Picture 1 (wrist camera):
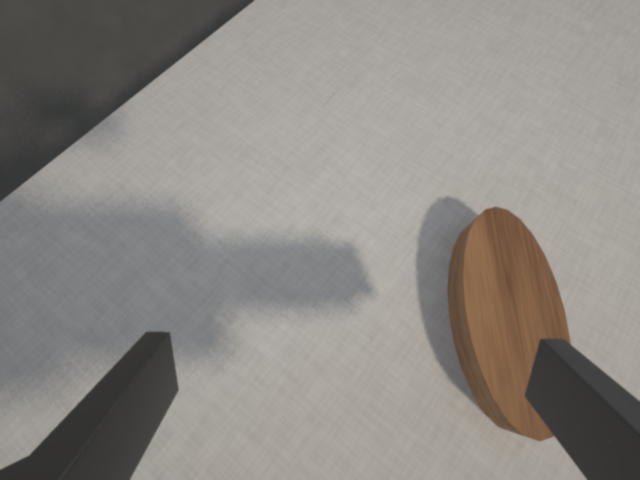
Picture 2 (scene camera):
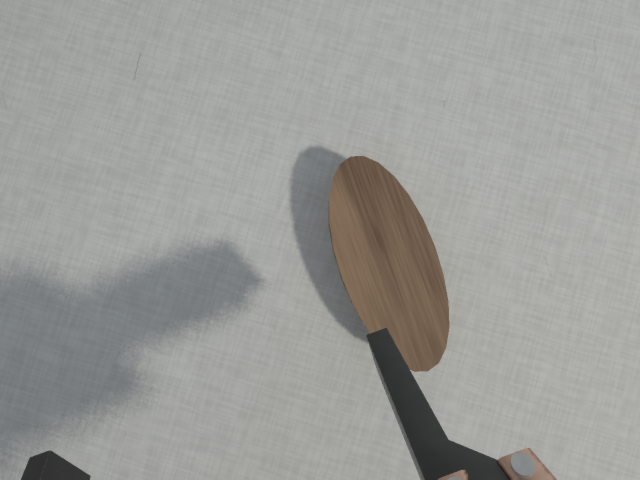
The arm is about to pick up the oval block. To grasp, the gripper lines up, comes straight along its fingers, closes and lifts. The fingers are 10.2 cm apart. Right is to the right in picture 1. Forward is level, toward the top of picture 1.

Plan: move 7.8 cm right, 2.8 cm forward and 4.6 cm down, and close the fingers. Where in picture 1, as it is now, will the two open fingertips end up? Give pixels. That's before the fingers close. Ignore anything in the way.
(401, 296) and (630, 300)

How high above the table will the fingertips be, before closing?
1.2 cm

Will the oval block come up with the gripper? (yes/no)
yes

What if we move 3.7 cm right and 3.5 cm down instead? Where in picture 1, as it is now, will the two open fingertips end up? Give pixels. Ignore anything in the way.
(307, 363) and (572, 368)

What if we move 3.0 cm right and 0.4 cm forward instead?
(279, 347) and (630, 353)

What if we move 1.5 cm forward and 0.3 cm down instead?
(186, 309) and (515, 315)

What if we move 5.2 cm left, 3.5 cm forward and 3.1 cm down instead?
(92, 271) and (341, 276)
